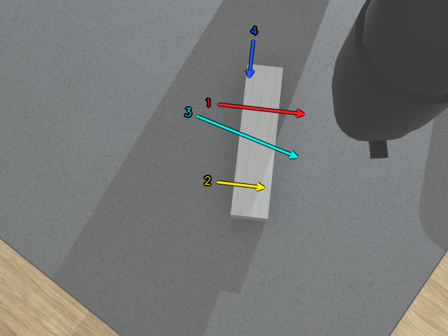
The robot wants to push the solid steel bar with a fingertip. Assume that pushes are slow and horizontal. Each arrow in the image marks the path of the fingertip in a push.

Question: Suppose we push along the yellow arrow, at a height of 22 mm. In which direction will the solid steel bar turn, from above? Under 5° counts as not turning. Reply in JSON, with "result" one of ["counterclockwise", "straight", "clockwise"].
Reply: {"result": "counterclockwise"}

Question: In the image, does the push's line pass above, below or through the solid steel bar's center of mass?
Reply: Below it

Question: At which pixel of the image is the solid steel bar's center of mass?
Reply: (256, 142)

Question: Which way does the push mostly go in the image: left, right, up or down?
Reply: right
